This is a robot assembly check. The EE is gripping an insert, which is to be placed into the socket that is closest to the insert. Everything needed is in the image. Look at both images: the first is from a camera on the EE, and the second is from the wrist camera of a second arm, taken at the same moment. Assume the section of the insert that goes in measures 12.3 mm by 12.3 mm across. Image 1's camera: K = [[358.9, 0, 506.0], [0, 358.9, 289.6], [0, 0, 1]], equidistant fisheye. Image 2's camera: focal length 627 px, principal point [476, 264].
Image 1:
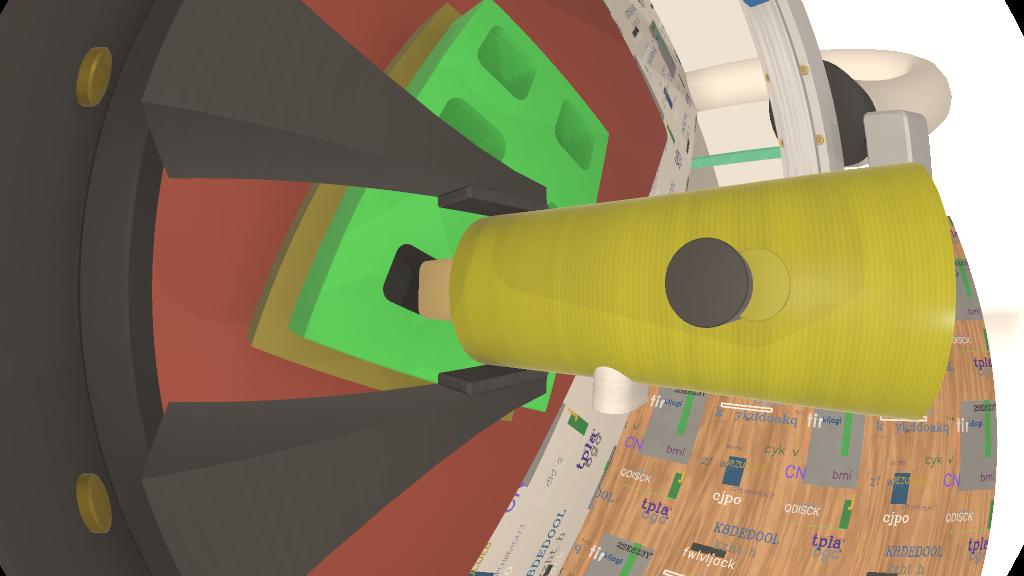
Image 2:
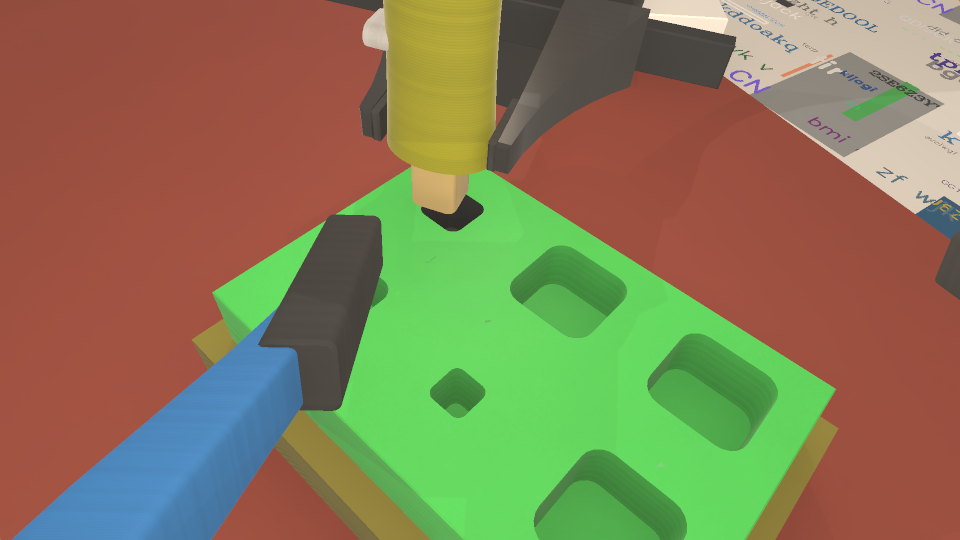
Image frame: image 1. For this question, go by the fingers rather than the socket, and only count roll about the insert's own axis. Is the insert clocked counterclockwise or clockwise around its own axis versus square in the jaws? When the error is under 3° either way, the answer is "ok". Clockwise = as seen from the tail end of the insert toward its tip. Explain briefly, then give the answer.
Across its tip, its midline runs from [440, 316] to [442, 263]
Square in the fingers, that would run from [441, 316] to [441, 263]
So it's rolled about 2° clockwise
Final answer: ok

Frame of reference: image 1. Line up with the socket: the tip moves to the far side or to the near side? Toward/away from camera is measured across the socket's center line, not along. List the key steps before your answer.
Image 1: tip at [441, 290], socket at [415, 279]
Image 2: tip at [440, 195], socket at [452, 209]
Let g be the gap along the axis, d the offset away from image 1's camera, and s the offset downward in image 1
s ≈ 2.4 mm
In image 1 it looks 5.7 mm out along the axis: 0.5 g + 0.86 d - 0.03 s = 5.7
In image 2 it looks 3.5 mm out along the axis: 0.72 g - 0.66 d + 0.22 s = 3.5
Solving: g = 6.7 mm, d = 2.8 mm
Final answer: near side

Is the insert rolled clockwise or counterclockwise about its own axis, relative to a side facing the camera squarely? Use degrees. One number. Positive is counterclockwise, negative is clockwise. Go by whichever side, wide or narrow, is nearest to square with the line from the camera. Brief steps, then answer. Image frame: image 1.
Across its tip, its midline runs from [440, 316] to [442, 263]
Square to the camera, that would run from [441, 316] to [441, 263]
So it's rolled about 2° clockwise
Final answer: -2

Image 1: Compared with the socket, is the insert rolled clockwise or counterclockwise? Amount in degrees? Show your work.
Across its tip, its midline runs from [440, 316] to [442, 263]
Matched to the socket, that would run from [432, 314] to [449, 266]
So it's rolled about 21° counterclockwise
Final answer: counterclockwise, 21°
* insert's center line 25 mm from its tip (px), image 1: [525, 290]
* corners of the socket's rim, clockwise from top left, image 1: [401, 239], [447, 265], [428, 318], [379, 296]
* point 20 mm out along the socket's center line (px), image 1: [468, 277]
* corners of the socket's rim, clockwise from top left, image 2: [416, 208], [451, 184], [488, 209], [453, 235]
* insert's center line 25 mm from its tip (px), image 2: [441, 117]
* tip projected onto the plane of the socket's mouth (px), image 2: [440, 213]
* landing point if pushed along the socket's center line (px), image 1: [425, 290]
